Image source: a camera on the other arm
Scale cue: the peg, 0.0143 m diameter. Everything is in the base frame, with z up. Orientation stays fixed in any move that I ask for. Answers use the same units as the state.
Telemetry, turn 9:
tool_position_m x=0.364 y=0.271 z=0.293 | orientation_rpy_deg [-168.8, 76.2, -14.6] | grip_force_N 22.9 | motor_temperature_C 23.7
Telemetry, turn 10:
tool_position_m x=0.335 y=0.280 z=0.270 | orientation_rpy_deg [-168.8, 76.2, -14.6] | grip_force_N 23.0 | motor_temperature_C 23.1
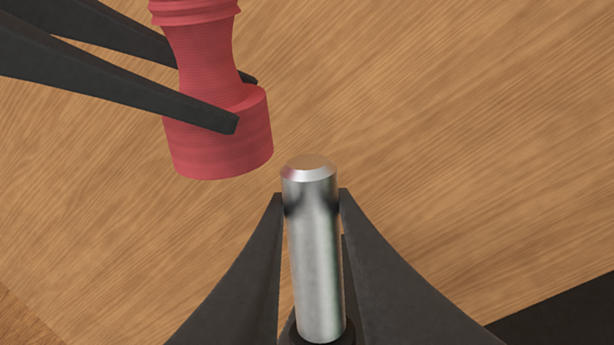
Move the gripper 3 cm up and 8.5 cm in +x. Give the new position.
x=0.420 y=0.280 z=0.300
